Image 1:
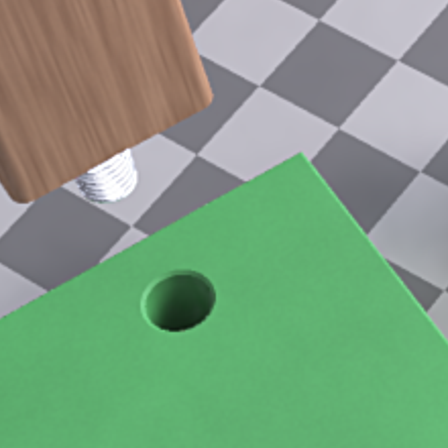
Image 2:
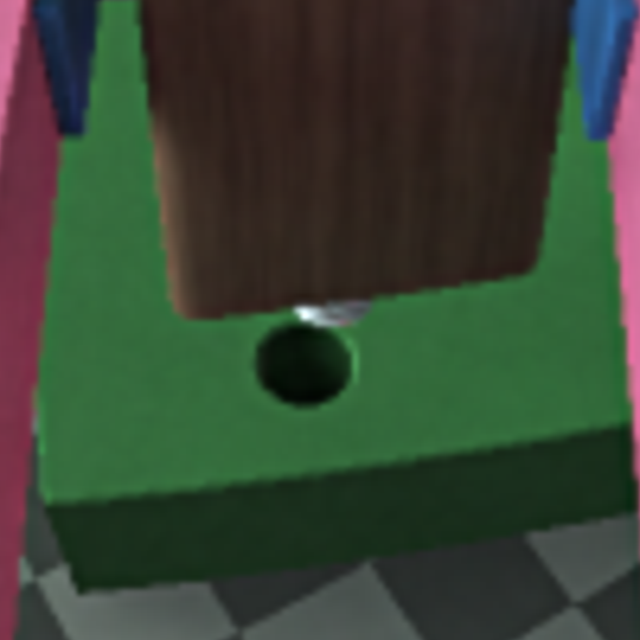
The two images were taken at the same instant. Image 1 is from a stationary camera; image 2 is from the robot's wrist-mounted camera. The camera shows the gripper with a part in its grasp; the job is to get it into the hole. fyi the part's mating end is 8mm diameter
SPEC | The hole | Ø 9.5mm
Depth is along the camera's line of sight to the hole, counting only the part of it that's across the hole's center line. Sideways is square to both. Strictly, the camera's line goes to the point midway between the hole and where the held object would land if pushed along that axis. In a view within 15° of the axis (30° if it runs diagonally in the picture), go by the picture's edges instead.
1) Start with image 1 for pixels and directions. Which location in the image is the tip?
(108,180)

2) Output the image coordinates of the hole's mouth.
(178,300)

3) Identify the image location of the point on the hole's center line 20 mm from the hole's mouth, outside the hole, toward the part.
(147,221)

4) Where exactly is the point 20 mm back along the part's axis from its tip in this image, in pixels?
(70,89)

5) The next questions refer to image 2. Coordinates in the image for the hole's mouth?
(306,362)

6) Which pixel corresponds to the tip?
(332,289)

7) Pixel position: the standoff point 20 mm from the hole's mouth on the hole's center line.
(303,263)

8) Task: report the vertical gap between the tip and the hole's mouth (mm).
24.5

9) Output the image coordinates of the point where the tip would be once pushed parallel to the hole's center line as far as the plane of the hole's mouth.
(331,409)

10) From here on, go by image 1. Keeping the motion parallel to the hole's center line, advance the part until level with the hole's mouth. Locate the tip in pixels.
(148,279)

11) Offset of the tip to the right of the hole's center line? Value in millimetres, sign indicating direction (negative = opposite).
-2.7

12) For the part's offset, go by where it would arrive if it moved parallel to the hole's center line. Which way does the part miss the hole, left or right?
left

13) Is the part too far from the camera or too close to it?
Too far from the camera, by 5.2 mm.

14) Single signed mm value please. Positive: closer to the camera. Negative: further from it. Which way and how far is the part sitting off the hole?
-5.2

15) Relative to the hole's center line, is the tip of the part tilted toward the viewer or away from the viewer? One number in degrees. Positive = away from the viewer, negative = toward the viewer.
0

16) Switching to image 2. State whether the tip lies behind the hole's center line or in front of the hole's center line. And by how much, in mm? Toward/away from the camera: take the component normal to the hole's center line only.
5.3 mm in front

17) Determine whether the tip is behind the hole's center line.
no
